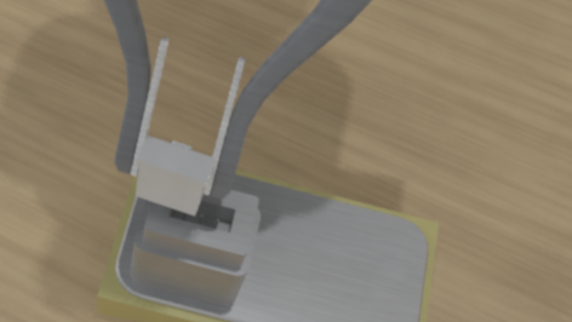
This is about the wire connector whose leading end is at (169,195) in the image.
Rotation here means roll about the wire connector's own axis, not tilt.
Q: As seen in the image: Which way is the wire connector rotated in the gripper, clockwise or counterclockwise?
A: clockwise

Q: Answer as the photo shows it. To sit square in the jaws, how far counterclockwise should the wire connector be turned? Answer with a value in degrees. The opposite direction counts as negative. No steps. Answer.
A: +4.5

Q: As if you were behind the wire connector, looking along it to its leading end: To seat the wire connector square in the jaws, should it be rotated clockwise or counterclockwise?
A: counterclockwise
